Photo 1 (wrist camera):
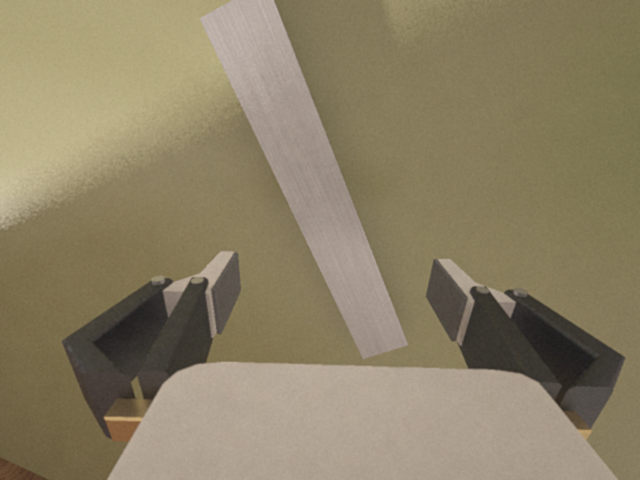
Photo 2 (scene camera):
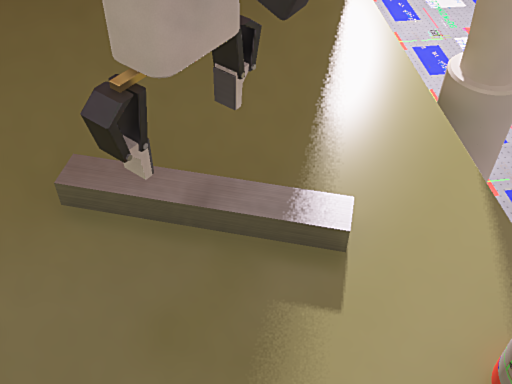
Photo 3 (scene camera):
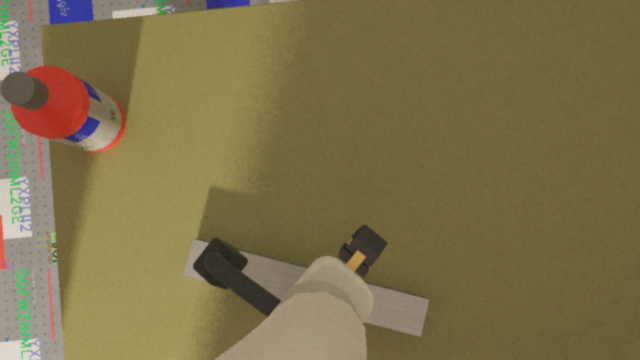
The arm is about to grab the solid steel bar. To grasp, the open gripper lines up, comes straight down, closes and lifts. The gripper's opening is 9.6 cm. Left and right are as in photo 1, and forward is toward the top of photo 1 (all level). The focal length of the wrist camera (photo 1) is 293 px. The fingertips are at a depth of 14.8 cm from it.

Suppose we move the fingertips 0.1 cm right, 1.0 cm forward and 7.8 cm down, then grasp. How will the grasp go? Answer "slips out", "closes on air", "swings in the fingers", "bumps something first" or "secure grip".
slips out

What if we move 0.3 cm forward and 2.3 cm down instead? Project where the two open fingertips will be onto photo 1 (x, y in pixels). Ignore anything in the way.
(249, 247) and (416, 253)

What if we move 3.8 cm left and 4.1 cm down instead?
(196, 239) and (346, 244)

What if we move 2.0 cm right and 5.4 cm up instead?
(259, 351) and (543, 359)
